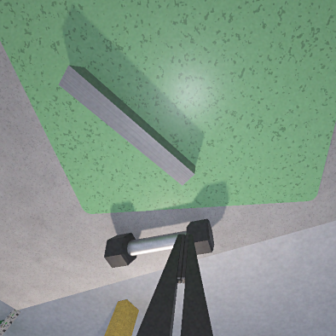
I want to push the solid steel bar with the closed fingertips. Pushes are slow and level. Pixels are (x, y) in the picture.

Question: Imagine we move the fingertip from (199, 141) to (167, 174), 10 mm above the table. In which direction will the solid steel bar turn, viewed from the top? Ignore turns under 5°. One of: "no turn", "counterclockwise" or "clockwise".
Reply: clockwise
